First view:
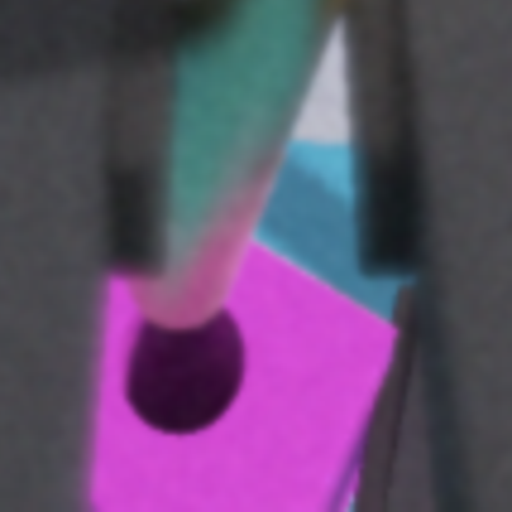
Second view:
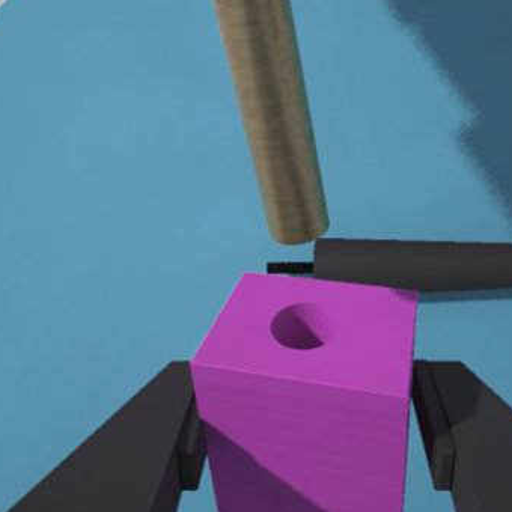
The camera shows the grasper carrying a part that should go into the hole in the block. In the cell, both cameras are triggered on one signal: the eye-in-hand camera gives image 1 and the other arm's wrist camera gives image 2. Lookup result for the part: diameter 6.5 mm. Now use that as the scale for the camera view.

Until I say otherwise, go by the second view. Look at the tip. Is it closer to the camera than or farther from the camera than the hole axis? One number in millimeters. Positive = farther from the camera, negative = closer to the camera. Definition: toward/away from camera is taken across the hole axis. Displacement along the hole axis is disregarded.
-1

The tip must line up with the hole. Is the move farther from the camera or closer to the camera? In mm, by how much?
farther, 1 mm

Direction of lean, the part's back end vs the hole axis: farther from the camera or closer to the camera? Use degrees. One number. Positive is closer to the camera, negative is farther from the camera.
1
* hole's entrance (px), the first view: (181, 359)
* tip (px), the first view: (178, 264)
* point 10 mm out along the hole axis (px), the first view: (175, 314)
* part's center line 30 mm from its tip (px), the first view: (240, 66)
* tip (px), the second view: (299, 227)
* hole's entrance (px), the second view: (304, 325)
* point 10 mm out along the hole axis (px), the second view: (300, 255)
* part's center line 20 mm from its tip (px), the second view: (259, 37)
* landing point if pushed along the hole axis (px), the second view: (305, 333)
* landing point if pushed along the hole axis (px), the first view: (187, 334)
